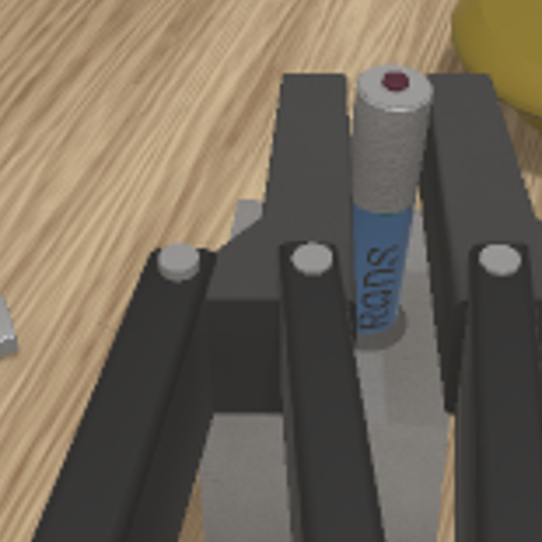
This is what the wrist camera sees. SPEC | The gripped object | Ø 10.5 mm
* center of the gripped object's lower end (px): (364, 309)
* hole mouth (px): (367, 320)
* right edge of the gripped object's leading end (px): (396, 313)
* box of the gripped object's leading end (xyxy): [332, 286, 396, 334]
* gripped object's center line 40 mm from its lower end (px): (391, 108)
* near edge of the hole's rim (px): (365, 351)
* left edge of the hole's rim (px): (327, 318)
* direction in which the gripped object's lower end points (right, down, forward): [-0.06, 0.80, 0.59]
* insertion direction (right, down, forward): [0.00, 0.81, 0.58]
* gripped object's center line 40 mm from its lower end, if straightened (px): (373, 106)
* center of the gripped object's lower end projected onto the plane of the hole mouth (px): (364, 320)
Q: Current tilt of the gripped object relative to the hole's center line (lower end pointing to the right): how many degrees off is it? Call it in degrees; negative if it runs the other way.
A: -4
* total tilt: 4°
